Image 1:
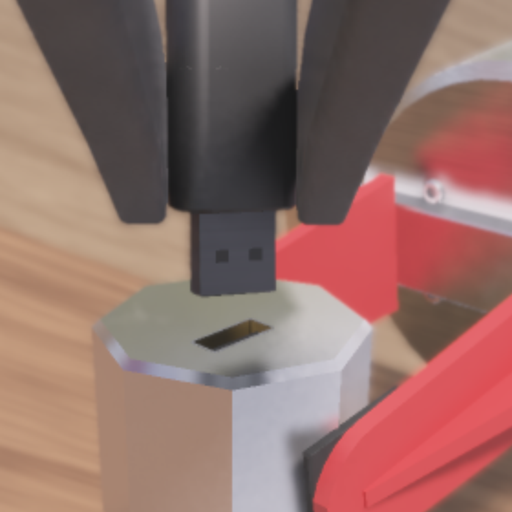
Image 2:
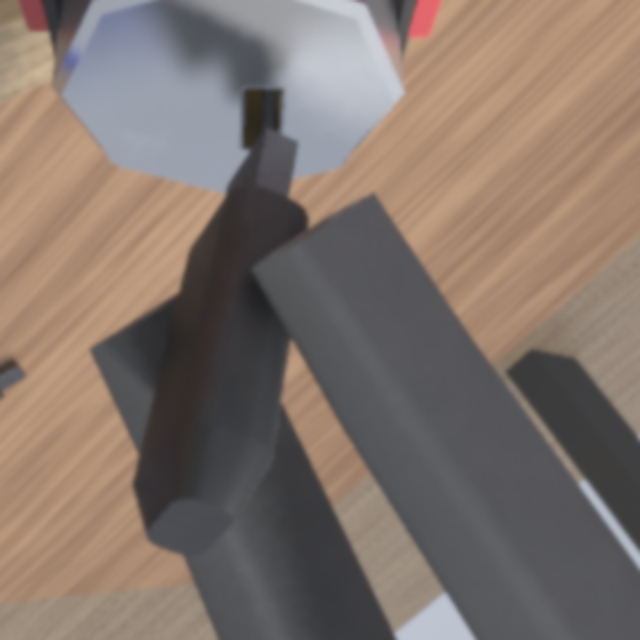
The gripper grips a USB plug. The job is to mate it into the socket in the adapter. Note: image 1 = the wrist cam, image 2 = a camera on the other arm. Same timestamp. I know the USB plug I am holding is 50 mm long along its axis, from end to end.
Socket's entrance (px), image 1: (233, 335)
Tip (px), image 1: (233, 292)
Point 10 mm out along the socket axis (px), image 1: (233, 271)
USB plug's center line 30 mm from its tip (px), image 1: (232, 79)
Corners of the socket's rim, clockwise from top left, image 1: (192, 342), (250, 319), (273, 328), (214, 351)
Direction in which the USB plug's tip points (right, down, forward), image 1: [0.00, 0.97, 0.24]
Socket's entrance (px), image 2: (262, 119)
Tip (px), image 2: (262, 163)
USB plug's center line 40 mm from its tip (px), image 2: (206, 442)
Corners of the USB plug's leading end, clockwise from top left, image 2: (266, 125), (300, 140), (258, 198), (226, 185)
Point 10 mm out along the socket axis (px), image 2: (262, 184)
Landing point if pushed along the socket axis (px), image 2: (262, 119)
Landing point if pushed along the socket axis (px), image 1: (233, 335)
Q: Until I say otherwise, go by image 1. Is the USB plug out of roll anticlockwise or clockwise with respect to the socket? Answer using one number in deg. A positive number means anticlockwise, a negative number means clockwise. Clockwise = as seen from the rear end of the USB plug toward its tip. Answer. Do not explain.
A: -22
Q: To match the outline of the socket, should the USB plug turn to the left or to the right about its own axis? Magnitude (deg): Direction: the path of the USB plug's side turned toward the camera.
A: Right, 22 deg
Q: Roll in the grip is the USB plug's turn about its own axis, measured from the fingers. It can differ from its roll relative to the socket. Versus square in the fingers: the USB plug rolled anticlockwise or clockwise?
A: Anticlockwise
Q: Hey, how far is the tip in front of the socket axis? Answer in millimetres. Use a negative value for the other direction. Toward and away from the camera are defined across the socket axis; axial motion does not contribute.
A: 0.0
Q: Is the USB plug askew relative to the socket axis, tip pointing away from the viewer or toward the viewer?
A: Toward
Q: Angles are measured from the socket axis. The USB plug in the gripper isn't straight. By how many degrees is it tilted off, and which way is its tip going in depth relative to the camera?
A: 12°, tip toward the camera
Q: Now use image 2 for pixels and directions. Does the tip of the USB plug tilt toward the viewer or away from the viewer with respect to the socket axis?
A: Away
